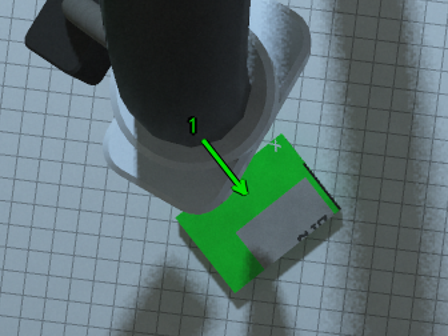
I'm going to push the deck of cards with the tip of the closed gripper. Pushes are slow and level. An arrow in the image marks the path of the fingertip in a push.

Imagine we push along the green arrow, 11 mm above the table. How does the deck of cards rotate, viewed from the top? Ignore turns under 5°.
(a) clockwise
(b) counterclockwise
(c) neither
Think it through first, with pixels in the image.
The push goes from [204, 141] to [244, 192].
In the image, it goes mostly down.
The center of mass is at [258, 212].
The push's line passes through the center of mass.
Pushing down, through the center of mass, slides it with almost no turn.
Answer: c
